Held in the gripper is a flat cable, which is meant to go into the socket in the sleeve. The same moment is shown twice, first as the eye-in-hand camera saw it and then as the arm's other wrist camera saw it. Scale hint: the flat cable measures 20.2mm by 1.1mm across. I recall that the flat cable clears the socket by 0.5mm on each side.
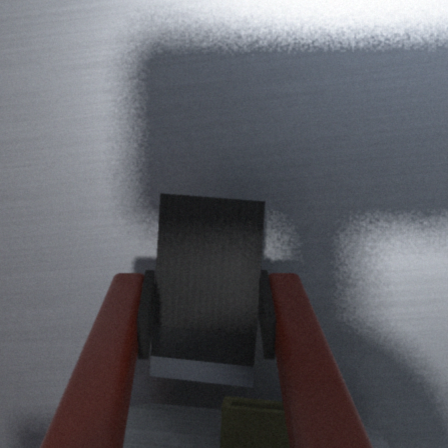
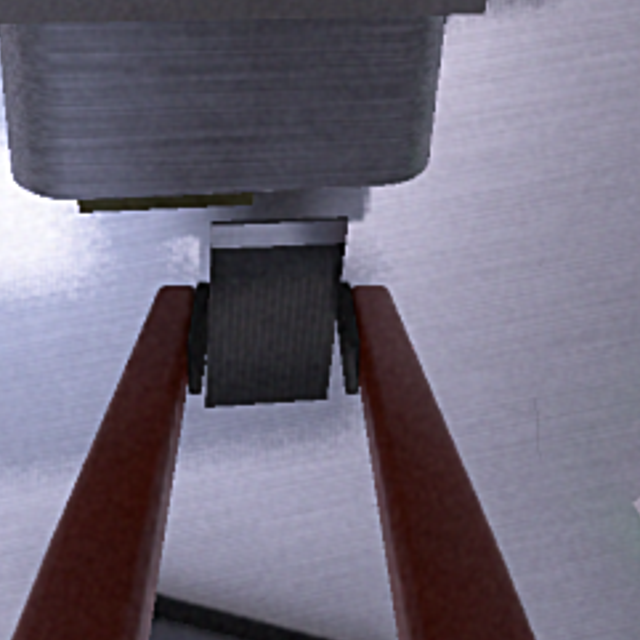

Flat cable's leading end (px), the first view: [201, 380]
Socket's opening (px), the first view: [286, 407]
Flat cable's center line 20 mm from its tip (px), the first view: [207, 279]
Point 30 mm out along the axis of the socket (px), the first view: [293, 255]
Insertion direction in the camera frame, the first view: [-0.04, 0.99, 0.12]
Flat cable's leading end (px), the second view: [280, 221]
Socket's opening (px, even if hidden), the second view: [165, 199]
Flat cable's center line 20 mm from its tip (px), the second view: [272, 327]
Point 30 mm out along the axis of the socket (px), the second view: [168, 366]
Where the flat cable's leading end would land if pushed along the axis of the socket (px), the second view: [281, 196]
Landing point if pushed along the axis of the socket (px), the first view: [200, 400]
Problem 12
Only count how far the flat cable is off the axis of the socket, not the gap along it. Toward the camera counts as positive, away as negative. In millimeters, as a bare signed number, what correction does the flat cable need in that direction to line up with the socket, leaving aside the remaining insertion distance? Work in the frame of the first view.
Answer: 0.7
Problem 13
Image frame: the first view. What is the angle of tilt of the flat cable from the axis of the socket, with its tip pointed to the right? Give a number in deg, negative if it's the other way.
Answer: -1
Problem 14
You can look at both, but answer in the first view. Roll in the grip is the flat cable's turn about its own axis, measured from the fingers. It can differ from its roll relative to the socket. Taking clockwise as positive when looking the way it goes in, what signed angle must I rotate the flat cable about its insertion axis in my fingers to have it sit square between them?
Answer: -9°
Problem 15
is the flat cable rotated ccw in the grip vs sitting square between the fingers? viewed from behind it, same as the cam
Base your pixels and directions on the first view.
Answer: no
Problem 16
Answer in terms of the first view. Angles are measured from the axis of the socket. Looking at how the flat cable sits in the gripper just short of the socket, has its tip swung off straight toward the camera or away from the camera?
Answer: Its tip has swung 3° toward the camera.
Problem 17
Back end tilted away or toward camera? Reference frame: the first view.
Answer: away
